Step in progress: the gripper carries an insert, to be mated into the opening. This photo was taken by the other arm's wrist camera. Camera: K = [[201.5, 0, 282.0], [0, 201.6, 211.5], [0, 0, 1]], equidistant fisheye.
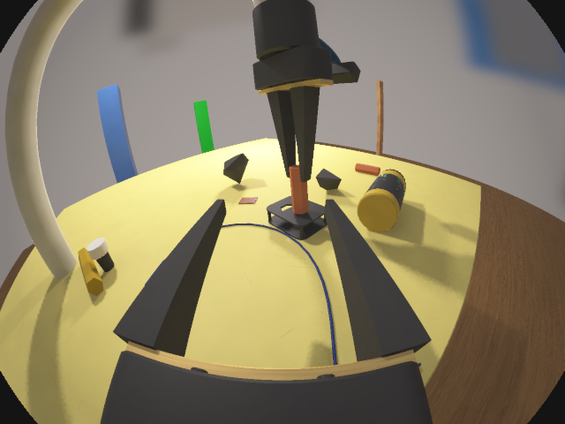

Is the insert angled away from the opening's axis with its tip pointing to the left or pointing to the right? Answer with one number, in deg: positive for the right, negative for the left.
0

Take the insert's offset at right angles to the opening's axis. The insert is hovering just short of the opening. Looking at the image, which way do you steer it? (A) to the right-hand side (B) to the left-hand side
B

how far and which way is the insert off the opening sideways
16 mm right

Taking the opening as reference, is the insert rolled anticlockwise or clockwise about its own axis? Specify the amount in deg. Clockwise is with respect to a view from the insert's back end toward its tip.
Unclear from this view: probably between 9 degrees clockwise and 19 degrees anticlockwise. I'd look again from closer, or from another side.

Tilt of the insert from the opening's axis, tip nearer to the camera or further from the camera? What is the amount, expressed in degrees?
5 degrees nearer

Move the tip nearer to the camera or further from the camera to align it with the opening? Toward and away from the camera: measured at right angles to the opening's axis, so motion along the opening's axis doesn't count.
Further

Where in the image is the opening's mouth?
(289, 208)

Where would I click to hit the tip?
(300, 211)

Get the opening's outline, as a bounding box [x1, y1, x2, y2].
[281, 204, 297, 211]

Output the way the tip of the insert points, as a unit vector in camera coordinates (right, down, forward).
[0.09, 0.91, 0.41]

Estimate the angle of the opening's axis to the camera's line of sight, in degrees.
62

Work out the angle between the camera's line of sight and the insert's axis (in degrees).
65

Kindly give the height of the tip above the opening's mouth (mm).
2

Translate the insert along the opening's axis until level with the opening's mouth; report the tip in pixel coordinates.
(300, 213)
